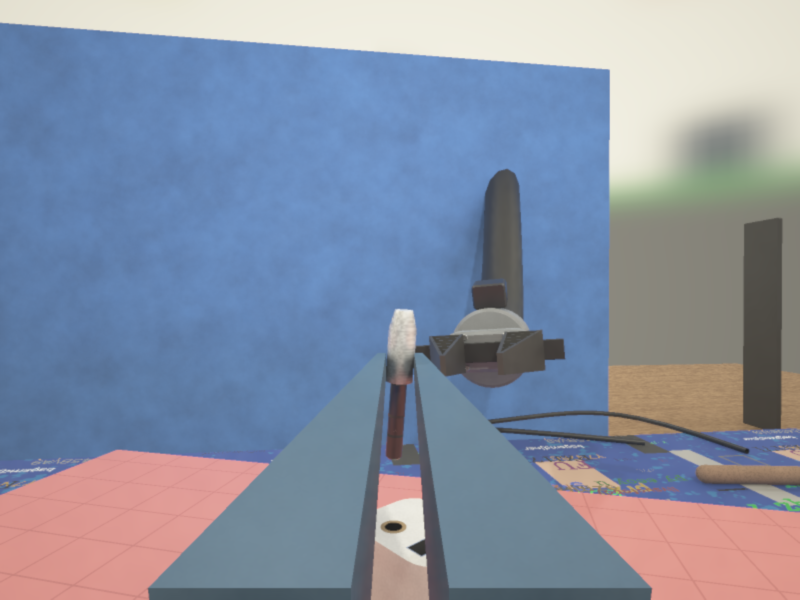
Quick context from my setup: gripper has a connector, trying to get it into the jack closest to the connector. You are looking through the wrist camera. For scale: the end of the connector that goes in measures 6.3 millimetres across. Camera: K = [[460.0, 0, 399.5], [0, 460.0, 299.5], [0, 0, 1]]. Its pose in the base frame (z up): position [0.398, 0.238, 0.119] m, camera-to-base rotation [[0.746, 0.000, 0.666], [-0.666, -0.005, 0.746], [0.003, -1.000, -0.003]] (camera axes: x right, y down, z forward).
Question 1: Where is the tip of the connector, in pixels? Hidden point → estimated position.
[393, 457]

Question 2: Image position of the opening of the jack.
[393, 526]

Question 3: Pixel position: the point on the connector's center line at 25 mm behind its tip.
[398, 393]

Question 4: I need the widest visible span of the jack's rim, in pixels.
18

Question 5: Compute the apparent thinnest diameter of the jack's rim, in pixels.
9

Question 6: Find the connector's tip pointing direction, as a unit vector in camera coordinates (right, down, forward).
[-0.07, 0.99, 0.08]

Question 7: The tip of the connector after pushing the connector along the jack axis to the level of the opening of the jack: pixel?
[393, 526]

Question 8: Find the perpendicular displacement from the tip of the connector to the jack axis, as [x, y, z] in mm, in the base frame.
[0.1, -0.1, 0.0]

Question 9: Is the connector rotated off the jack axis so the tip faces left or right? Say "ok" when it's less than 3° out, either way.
left

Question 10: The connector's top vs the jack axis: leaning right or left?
right

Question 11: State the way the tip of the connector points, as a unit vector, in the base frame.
[0.00, 0.10, -0.99]

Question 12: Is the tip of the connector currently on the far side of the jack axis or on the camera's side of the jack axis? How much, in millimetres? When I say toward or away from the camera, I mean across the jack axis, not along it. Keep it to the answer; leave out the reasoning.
0.0 mm

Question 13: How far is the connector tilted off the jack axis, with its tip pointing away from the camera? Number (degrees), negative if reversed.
4

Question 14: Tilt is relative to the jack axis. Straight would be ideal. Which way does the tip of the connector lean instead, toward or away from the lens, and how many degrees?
Away from the lens, 4°
